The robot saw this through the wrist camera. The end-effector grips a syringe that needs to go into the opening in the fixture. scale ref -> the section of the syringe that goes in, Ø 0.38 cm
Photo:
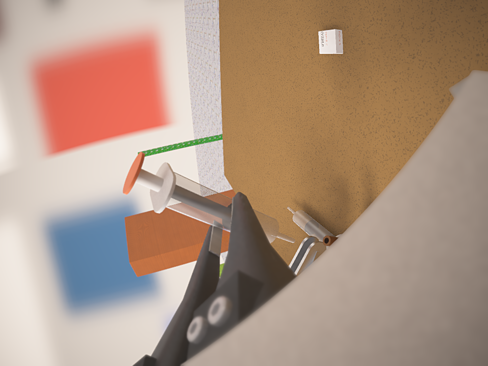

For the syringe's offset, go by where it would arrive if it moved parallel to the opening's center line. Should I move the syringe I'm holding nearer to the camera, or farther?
I should move it nearer.
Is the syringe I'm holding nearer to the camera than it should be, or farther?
It's farther than it should be.
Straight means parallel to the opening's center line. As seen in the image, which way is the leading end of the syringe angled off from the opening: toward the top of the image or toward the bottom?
bottom
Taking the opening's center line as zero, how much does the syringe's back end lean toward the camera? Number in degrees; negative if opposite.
7
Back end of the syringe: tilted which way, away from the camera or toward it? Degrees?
Toward the camera, 7°
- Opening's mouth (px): (326, 240)
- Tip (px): (293, 240)
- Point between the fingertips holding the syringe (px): (227, 211)
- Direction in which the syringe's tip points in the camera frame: [0.75, 0.39, 0.54]
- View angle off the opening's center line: 41 degrees
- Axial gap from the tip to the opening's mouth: 23 mm
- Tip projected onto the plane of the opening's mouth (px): (316, 244)
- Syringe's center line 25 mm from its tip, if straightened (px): (263, 235)
